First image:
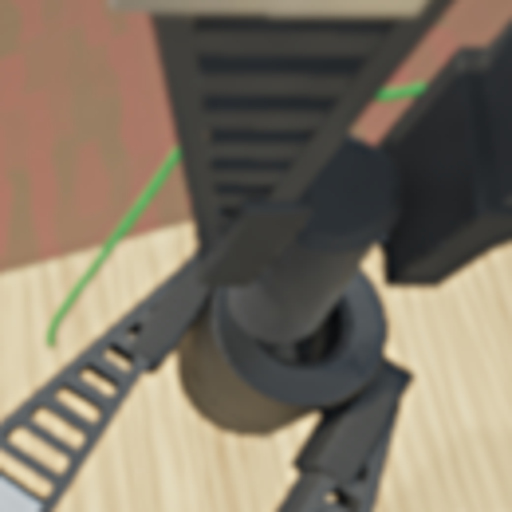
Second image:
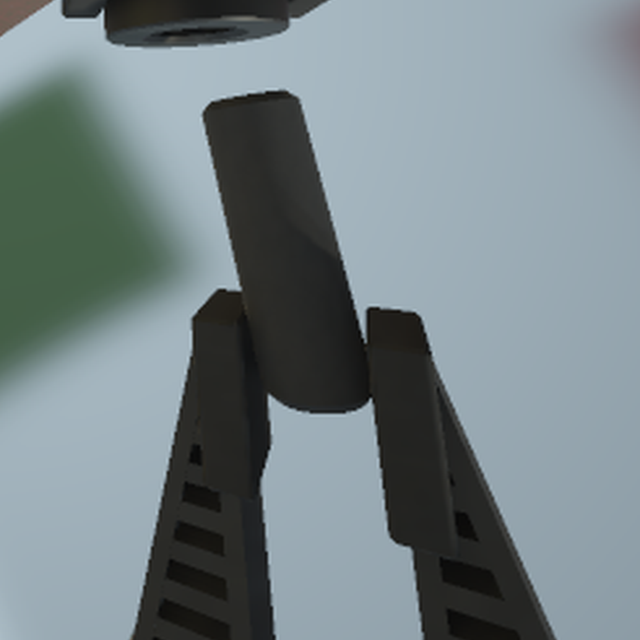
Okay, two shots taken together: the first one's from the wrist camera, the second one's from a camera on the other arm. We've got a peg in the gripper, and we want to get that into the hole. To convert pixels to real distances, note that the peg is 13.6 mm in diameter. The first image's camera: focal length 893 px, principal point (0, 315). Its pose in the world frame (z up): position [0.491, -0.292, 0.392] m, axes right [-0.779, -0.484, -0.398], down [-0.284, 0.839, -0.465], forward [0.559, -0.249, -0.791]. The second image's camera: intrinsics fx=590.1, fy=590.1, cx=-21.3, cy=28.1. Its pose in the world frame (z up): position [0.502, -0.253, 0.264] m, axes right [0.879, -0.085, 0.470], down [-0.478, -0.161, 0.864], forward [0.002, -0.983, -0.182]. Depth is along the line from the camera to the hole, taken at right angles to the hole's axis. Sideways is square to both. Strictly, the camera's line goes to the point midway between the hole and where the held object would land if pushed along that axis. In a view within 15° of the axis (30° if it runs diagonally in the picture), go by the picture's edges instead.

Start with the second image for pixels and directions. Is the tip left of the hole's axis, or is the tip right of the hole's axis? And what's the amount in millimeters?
Right, 6.8 mm
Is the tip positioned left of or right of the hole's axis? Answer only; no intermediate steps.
Right
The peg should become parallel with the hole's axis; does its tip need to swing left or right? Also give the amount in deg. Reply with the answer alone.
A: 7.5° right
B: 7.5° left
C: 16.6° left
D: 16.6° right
A
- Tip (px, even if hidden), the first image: (275, 299)
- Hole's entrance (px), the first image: (301, 319)
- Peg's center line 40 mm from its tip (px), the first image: (335, 186)
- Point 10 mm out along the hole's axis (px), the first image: (323, 300)
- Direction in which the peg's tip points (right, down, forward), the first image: [0.14, 0.27, 0.95]
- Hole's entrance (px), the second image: (193, 36)
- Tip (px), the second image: (246, 97)
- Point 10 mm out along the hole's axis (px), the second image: (198, 99)
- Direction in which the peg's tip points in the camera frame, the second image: [-0.13, -0.96, 0.25]
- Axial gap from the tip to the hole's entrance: 10.0 mm
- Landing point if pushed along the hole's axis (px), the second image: (240, 31)
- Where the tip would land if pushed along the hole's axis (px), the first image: (256, 318)
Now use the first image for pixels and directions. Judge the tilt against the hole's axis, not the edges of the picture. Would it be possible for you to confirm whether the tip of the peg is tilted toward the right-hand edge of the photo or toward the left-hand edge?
It is tilted toward the right-hand edge.
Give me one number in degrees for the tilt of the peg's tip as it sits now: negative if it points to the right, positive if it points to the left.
-7.8°
